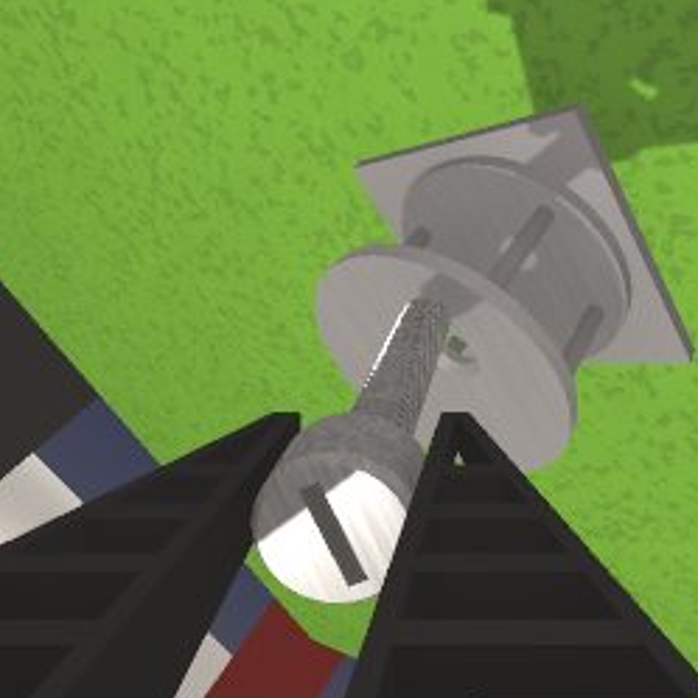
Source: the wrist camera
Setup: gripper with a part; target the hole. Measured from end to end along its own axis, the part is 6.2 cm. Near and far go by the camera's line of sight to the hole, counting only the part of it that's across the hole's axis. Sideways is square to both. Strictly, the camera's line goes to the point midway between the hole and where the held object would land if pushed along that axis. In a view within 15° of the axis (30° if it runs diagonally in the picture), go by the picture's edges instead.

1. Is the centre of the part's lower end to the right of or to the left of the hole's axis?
left
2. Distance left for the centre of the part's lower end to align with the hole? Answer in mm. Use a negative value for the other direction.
-8
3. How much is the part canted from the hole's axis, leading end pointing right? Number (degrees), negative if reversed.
-7
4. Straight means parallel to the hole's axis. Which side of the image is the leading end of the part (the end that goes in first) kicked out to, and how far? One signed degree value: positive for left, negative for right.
7°
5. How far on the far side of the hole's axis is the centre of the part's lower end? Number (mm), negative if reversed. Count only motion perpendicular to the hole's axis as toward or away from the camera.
-13
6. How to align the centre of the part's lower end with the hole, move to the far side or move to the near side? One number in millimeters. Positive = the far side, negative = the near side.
+13
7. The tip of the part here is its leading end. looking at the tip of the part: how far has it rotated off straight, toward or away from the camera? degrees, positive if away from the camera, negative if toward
+34°
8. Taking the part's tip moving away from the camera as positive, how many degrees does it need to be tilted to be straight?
-34°
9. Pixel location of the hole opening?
[450, 354]
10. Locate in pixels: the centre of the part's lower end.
[426, 318]
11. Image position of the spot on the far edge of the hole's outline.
[442, 363]
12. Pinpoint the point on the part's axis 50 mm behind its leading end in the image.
[362, 469]
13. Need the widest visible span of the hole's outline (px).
46 px
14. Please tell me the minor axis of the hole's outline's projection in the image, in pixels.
25 px
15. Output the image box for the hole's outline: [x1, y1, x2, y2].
[430, 336, 470, 370]
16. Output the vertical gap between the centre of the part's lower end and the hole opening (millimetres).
5 mm
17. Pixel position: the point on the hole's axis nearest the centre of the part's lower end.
[438, 371]
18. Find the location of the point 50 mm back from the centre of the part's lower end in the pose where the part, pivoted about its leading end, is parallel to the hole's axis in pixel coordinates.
[241, 552]
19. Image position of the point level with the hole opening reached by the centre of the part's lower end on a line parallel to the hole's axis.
[439, 301]
